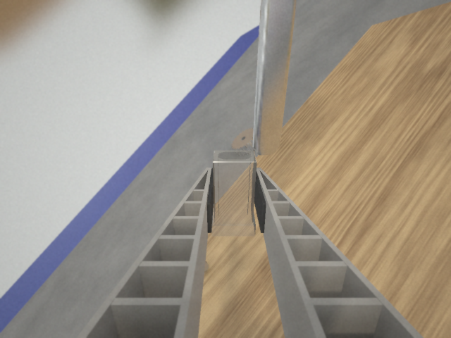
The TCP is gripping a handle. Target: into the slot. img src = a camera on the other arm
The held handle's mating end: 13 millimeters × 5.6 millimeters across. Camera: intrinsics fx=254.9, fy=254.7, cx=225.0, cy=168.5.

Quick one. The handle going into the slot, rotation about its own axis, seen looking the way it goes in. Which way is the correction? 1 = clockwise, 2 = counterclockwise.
1
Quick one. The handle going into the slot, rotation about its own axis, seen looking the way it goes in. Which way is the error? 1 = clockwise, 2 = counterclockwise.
2
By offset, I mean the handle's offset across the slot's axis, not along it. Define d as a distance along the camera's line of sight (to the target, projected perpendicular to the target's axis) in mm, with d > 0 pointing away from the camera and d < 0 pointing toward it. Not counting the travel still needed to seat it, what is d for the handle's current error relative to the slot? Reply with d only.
3.6
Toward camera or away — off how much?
3.6 mm away from the camera.
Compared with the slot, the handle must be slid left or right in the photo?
Left
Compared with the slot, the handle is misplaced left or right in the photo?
Right
